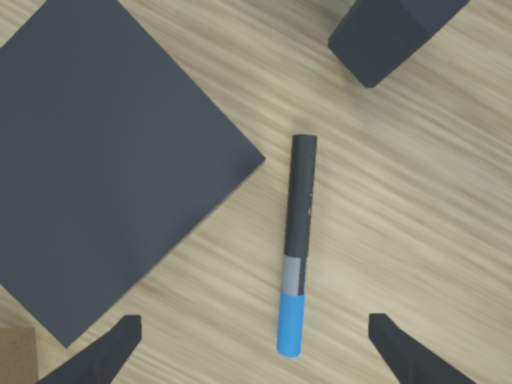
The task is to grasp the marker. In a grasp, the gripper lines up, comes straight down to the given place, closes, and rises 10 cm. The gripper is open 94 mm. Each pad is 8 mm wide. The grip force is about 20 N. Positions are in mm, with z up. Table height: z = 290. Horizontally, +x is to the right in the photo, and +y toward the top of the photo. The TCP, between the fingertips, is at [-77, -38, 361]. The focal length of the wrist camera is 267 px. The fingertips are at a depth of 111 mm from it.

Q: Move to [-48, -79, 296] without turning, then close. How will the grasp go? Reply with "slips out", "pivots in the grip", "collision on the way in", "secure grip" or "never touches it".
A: secure grip

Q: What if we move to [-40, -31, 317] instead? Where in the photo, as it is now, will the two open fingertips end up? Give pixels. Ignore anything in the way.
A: [238, 272] and [401, 271]

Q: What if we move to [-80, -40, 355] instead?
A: [141, 323] and [355, 321]

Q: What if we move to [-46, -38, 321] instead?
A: [226, 288] and [393, 286]

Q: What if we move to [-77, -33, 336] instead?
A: [163, 288] and [347, 287]

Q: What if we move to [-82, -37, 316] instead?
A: [166, 282] and [328, 281]

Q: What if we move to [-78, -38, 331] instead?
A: [164, 295] and [343, 293]

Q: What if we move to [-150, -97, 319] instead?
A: [50, 383] and [211, 382]
